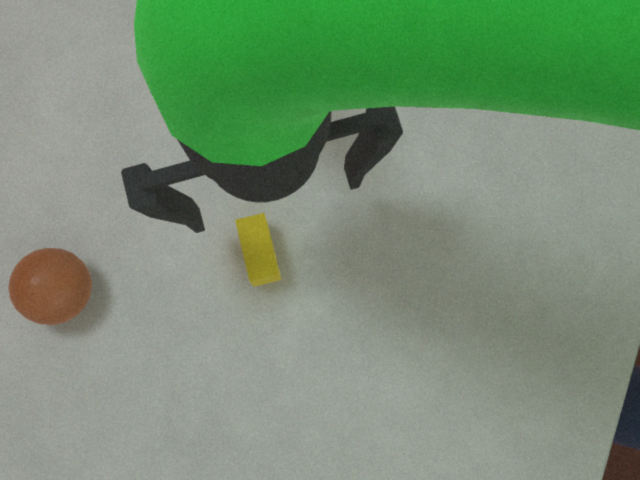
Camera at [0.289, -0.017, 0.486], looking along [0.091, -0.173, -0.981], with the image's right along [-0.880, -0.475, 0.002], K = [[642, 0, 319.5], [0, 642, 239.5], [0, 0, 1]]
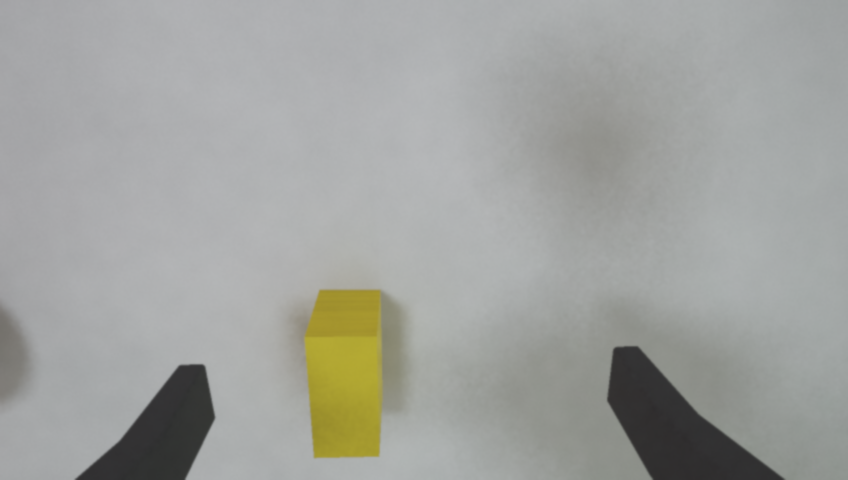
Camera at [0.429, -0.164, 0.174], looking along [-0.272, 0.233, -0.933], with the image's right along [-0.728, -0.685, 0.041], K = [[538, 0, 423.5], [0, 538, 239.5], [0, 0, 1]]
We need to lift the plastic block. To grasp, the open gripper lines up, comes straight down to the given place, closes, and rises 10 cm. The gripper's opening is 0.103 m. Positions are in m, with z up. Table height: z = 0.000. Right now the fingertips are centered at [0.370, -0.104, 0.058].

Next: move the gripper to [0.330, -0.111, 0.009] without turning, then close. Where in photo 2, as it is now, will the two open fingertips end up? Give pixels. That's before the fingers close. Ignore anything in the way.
[363, 355] and [646, 344]

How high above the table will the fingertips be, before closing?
0.009 m

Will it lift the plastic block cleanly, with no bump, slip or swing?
No

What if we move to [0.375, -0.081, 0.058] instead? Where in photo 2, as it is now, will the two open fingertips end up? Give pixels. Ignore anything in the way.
[143, 435] and [533, 418]

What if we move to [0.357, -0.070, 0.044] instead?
[194, 457] and [534, 441]

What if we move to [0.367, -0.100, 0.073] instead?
[191, 450] and [629, 430]

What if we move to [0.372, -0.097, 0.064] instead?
[181, 418] and [594, 400]

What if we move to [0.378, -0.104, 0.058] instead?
[183, 374] and [589, 357]
